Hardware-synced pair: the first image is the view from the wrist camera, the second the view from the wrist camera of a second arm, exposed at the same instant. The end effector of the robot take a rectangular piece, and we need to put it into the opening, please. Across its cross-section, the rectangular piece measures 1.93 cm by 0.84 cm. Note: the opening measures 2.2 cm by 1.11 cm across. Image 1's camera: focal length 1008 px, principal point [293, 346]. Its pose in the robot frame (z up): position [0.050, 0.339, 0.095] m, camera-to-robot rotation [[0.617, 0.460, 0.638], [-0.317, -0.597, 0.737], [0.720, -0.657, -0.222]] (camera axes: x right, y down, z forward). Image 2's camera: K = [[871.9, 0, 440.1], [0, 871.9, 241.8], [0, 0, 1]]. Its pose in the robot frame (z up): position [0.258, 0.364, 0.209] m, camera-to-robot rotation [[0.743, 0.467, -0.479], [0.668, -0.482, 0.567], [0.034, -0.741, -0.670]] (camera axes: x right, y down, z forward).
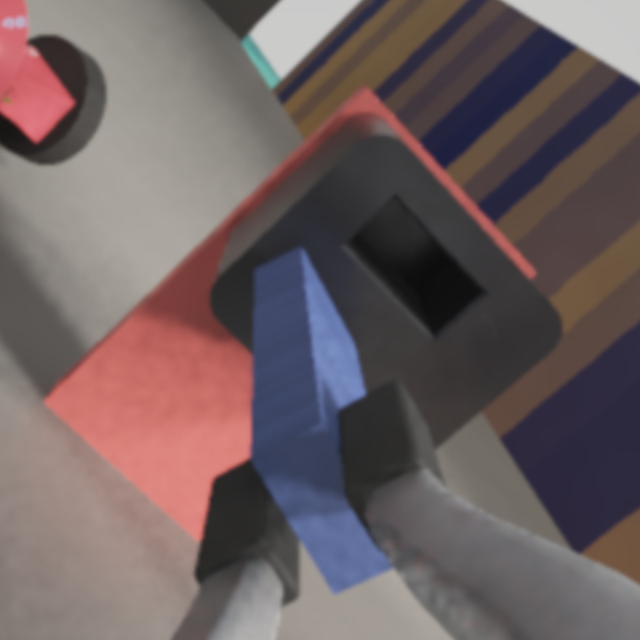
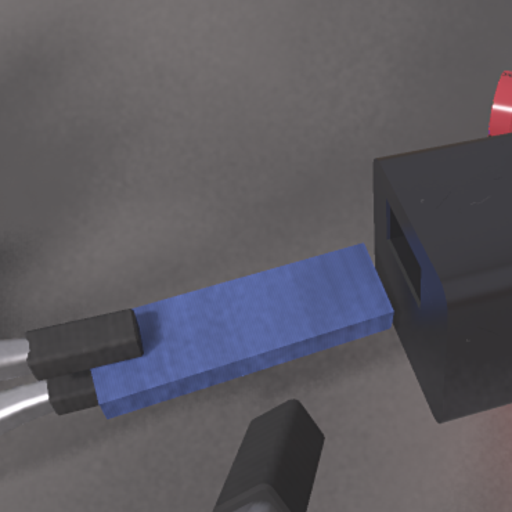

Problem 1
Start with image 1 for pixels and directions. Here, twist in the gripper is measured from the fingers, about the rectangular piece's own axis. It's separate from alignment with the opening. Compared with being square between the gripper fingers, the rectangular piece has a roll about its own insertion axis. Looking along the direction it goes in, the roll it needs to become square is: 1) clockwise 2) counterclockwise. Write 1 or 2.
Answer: 2
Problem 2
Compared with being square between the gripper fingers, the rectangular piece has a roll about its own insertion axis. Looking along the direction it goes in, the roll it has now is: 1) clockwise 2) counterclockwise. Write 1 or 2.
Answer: 1
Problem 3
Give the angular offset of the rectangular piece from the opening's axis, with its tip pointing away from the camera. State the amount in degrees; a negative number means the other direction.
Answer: -4
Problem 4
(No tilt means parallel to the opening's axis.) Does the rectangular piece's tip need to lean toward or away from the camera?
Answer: It needs to lean away from the camera.
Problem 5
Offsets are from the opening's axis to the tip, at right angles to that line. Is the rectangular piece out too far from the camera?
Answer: Yes
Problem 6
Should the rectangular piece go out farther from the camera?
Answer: No
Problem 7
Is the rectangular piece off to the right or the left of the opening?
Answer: It's off to the left.
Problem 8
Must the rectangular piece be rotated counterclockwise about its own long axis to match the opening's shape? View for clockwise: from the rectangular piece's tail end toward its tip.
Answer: Yes
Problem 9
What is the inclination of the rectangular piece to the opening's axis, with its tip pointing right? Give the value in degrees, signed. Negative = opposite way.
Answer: -1
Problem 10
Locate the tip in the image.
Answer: [305, 307]
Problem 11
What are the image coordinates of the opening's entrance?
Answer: [414, 269]
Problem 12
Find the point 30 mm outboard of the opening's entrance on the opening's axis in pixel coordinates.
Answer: [438, 322]
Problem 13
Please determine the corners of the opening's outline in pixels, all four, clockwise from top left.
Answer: [345, 245], [395, 199], [483, 293], [434, 337]
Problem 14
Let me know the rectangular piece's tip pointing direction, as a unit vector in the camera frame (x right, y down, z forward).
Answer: [-0.03, -0.37, 0.93]
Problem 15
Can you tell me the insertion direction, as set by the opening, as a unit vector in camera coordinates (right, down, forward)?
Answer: [0.01, -0.31, 0.95]
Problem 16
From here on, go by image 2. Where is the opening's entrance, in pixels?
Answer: [402, 253]
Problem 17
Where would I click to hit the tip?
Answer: [377, 285]
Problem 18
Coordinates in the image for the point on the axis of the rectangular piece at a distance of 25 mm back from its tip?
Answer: [273, 316]
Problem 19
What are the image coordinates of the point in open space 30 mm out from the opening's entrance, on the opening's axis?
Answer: [264, 283]
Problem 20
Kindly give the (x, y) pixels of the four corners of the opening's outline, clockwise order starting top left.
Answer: [387, 202], [420, 268], [419, 306], [387, 239]
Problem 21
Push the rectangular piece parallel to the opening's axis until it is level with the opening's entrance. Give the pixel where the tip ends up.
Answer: [390, 282]
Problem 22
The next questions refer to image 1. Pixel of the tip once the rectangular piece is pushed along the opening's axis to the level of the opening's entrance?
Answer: [305, 301]
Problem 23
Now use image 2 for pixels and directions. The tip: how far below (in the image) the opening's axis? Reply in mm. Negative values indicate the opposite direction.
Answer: 6
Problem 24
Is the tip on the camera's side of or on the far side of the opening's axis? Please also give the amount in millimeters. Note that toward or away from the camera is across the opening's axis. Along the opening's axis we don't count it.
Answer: 18 mm to the far side
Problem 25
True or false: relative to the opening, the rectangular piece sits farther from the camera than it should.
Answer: True
